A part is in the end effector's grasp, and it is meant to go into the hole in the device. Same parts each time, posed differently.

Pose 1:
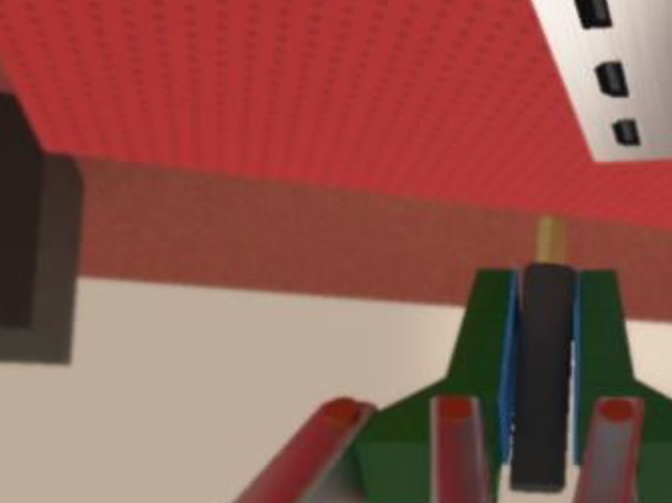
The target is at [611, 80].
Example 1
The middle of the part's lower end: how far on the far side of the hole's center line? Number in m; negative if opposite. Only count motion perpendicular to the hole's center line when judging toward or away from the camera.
-0.0025
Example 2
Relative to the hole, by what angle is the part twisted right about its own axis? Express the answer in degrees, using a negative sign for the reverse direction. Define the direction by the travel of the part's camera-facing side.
+13
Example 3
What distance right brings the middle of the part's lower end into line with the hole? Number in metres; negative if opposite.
+0.0103
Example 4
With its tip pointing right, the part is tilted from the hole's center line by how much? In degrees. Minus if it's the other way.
+3

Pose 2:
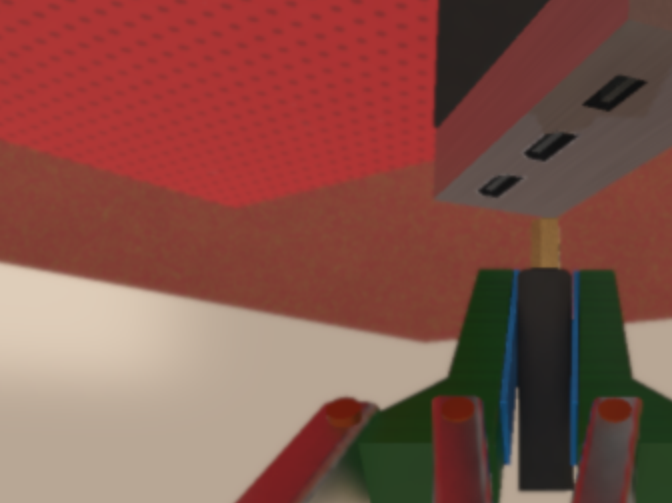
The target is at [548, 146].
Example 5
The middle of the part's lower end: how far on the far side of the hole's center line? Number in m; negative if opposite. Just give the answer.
+0.0002
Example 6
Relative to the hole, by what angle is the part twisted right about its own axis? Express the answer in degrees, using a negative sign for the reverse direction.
-25
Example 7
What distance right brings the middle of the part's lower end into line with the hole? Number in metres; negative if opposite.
+0.0001
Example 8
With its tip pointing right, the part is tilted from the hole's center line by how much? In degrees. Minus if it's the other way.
-2

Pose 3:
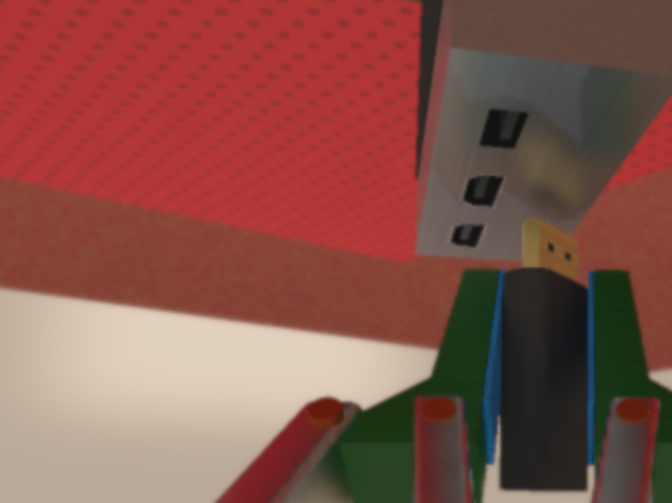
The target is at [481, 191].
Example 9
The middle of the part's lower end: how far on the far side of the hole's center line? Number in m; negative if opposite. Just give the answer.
+0.0100
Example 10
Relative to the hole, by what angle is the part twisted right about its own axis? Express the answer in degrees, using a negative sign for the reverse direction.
-39
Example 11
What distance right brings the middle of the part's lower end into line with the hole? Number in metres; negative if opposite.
-0.0109
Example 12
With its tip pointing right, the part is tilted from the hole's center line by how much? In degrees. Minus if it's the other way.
0

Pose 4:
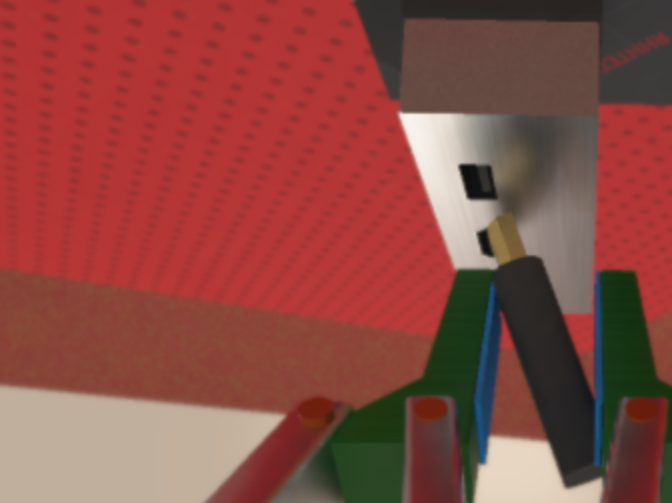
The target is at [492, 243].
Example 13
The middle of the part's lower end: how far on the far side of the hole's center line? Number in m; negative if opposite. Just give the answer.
-0.0112
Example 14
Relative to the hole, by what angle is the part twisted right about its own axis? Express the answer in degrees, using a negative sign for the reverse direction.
0
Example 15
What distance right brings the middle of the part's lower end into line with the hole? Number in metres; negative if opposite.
-0.0015
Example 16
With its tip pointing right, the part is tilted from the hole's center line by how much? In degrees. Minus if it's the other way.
-20

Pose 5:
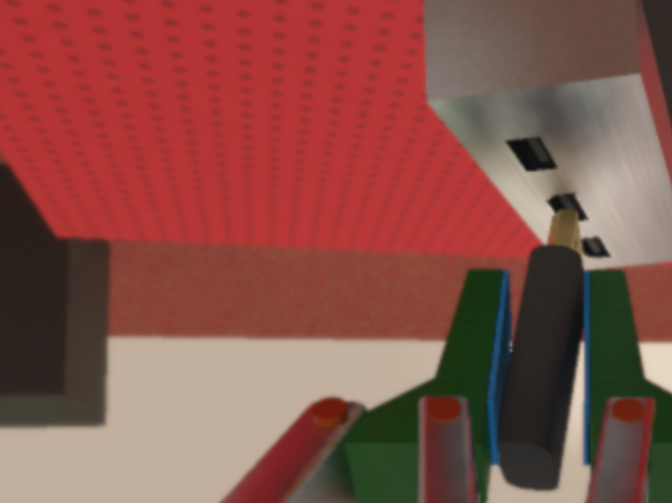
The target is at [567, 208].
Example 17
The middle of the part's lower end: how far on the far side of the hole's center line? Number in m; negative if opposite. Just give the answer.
+0.0027
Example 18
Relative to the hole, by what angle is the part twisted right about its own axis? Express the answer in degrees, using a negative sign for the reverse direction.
+6
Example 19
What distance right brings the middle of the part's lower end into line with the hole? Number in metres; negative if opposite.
+0.0001
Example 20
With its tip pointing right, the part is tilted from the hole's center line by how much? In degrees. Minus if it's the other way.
+11

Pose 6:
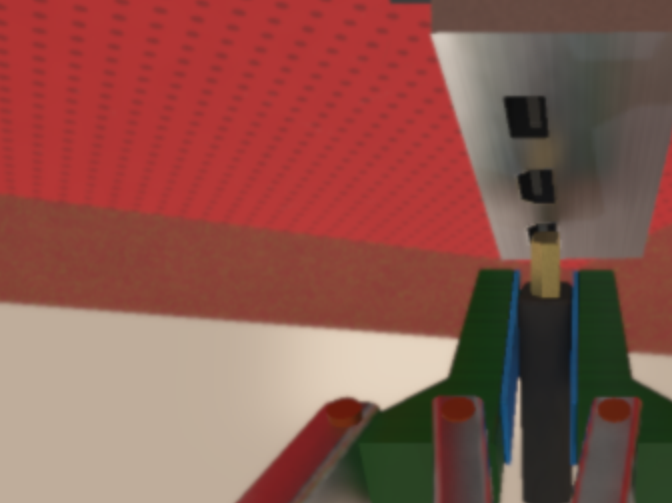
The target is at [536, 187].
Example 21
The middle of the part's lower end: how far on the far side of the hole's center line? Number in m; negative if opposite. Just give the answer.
+0.0143
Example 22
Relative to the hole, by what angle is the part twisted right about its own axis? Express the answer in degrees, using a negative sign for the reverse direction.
0
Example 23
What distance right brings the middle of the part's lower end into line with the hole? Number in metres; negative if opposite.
-0.0013

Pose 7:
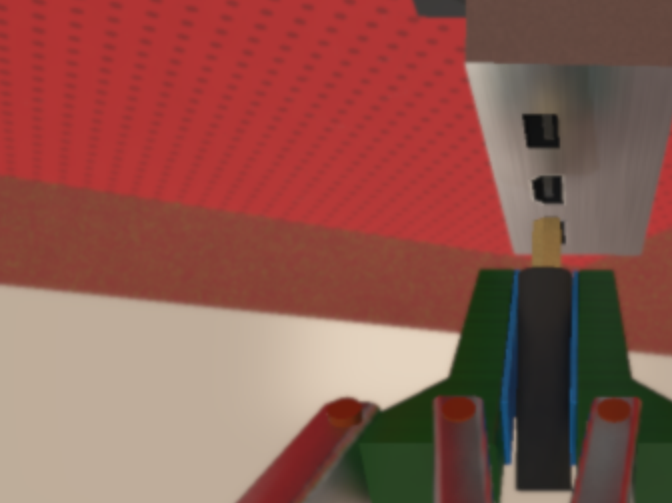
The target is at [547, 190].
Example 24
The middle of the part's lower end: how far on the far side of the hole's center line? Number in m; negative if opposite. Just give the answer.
0.0000
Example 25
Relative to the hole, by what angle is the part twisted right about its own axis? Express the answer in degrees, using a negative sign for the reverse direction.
0
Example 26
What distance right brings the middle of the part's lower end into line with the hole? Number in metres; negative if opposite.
0.0000
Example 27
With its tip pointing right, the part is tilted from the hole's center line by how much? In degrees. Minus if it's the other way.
0

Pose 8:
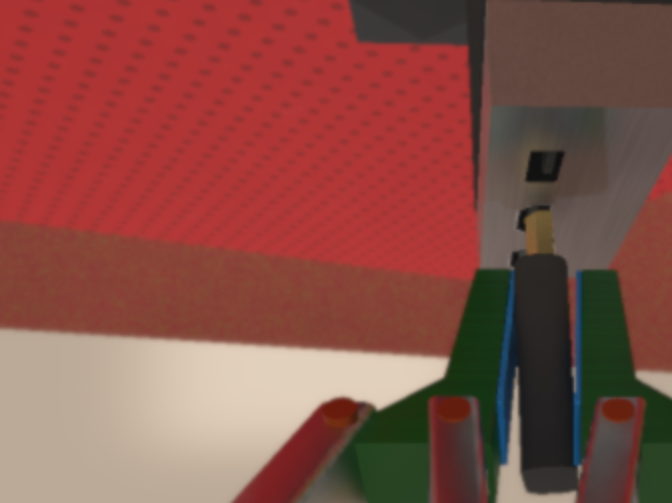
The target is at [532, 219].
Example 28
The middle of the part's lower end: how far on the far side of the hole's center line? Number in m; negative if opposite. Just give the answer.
-0.0033
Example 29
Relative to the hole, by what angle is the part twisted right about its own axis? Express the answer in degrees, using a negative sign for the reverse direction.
-7
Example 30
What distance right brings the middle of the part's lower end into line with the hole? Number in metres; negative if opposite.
-0.0013
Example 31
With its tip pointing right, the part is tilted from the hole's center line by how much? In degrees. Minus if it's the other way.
0
